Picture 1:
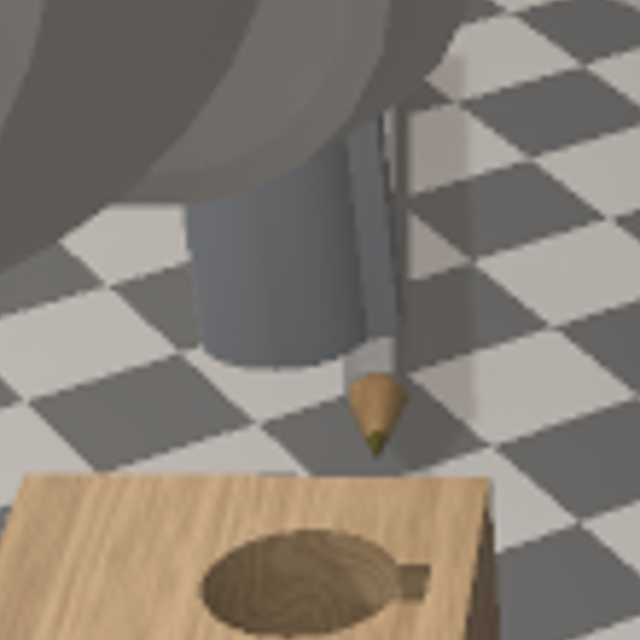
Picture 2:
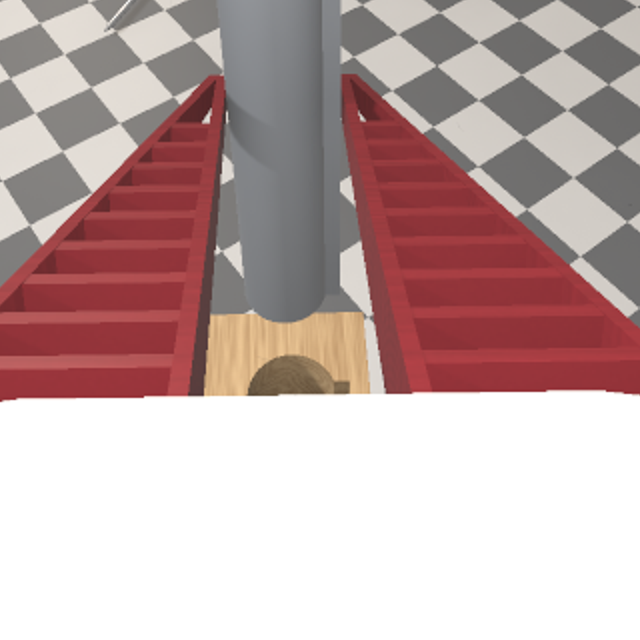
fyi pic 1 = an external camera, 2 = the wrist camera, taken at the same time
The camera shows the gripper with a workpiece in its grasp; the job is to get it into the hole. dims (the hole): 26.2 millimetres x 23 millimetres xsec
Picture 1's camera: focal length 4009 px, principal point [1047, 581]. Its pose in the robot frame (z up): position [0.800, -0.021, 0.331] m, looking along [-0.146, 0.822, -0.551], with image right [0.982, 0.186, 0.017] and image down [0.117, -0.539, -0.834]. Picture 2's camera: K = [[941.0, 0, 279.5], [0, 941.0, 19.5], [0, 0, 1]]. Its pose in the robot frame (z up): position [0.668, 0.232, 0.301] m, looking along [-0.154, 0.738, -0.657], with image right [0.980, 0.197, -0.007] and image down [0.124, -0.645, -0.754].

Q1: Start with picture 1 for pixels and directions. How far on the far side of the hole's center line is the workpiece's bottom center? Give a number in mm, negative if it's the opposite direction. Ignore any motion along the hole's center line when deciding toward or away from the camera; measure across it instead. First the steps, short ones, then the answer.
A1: Picture 1: bottom at [287, 330], hole at [301, 583]
Picture 2: bottom at [285, 287], hole at [292, 396]
Let g be the gap along the axis, d the offset away from picture 1's camera, and s the offset to the right in picture 1
s ≈ 1.4 mm
In picture 1 it looks 29.4 mm out along the axis: 0.84 g + 0.55 d = 29.4
In picture 2 it looks 25.1 mm out along the axis: 0.46 g + 0.87 d + 0.18 s = 25.1
Solving: g = 24.9 mm, d = 15.4 mm
Answer: 15.4
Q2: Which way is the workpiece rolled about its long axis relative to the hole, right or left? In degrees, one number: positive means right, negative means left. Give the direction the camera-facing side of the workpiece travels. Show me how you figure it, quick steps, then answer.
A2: Across its bottom, its midline runs from [186, 333] to [388, 328]
Matched to the hole, that would run from [186, 333] to [388, 328]
So it's rolled about 0°
Answer: 0
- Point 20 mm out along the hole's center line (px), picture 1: [286, 436]
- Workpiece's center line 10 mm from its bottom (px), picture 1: [278, 253]
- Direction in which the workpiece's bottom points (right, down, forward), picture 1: [0.01, 0.86, 0.51]
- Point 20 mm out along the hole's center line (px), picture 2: [292, 355]
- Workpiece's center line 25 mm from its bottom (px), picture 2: [281, 222]
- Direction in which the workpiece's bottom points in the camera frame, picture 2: [0.04, 0.79, 0.62]
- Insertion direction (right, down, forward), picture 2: [0.01, 0.75, 0.66]
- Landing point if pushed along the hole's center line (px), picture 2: [285, 341]
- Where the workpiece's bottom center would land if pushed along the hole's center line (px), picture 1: [305, 512]
